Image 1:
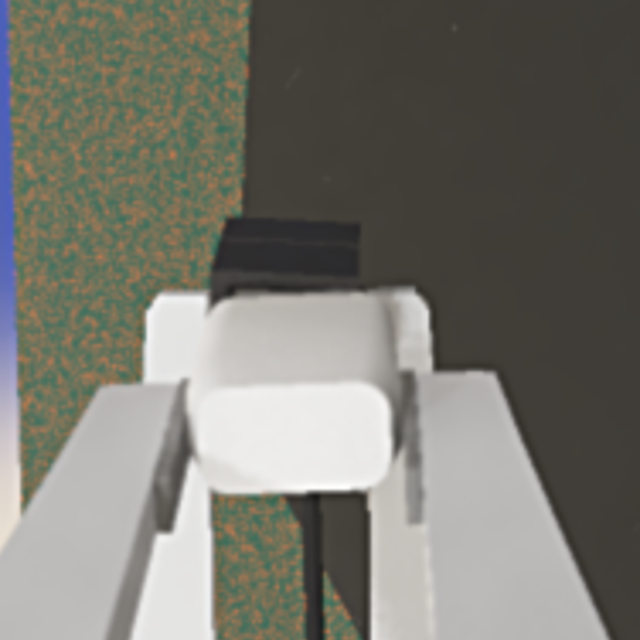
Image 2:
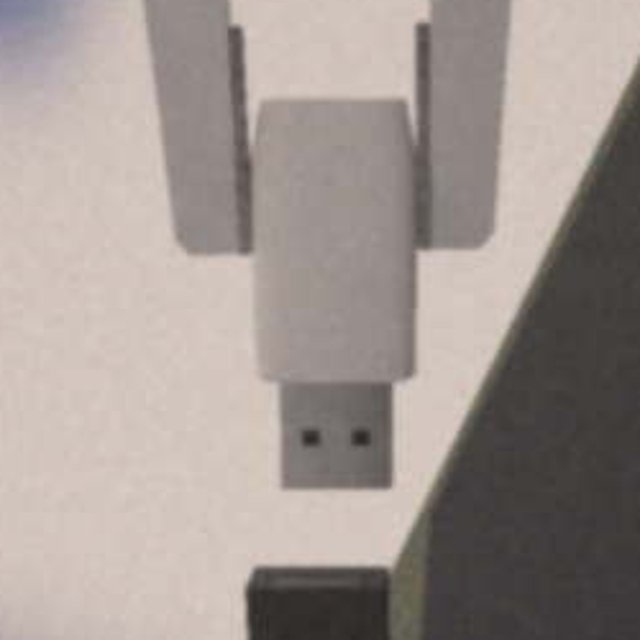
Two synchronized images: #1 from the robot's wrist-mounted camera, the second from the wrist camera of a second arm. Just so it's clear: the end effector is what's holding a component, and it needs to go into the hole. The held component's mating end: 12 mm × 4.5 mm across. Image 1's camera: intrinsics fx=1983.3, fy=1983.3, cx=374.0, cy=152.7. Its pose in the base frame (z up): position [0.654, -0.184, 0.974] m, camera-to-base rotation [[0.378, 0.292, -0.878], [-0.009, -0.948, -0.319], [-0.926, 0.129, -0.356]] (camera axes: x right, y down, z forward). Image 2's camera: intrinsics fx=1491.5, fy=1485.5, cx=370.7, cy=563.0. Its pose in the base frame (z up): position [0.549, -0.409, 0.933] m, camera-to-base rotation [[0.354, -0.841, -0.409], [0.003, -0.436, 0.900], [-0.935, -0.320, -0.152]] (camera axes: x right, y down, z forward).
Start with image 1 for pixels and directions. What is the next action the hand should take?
Tilt the component's back end 3 degrees further from the camera, pivoting on its tip. Twist it 5 degrees clockwise, as seen from its back end. Move the component 2 mm to the left and 3 mm further from the camera. Then guide it straight in.
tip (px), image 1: (302, 315)
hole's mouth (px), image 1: (283, 309)
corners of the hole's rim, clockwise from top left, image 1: (222, 283), (345, 290), (342, 336), (220, 329)
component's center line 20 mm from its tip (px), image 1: (298, 369)
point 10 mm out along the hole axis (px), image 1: (278, 338)
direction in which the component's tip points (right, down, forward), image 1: [-0.02, -0.15, 0.99]
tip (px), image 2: (336, 485)
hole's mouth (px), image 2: (317, 577)
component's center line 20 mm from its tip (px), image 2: (335, 300)
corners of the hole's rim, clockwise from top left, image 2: (264, 569), (375, 570), (372, 585), (258, 584)
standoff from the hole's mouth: 10 mm
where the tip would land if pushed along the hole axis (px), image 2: (339, 570)
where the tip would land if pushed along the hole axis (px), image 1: (305, 288)
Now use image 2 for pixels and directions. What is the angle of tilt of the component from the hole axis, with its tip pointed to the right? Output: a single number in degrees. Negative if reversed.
-1
